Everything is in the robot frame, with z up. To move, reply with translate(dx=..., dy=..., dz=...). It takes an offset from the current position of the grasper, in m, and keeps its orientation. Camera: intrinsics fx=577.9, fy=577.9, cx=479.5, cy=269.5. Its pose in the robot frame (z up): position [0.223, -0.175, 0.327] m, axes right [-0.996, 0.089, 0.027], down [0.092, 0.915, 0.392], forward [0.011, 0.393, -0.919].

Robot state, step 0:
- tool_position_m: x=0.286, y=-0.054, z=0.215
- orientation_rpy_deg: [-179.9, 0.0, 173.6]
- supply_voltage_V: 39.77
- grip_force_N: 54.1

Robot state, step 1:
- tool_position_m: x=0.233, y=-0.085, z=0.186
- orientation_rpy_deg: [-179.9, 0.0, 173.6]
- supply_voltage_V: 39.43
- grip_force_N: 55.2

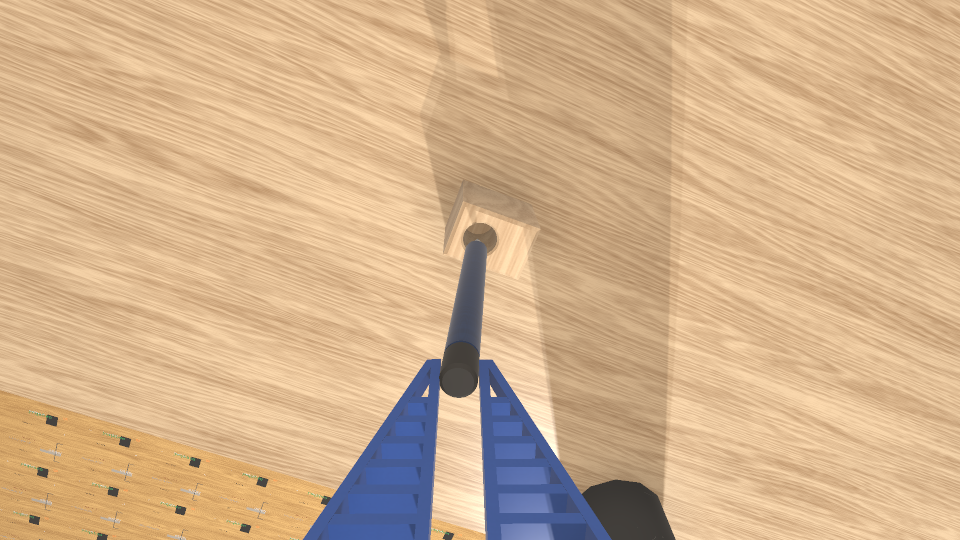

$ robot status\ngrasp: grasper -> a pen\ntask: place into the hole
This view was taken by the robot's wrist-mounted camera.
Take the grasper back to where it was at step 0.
translate(dx=0.053, dy=0.031, dz=0.029)
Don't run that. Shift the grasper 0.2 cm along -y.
translate(dx=0.000, dy=-0.002, dz=0.000)
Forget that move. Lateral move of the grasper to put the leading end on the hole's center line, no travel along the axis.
translate(dx=-0.001, dy=0.001, dz=0.000)
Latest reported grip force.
55.2 N
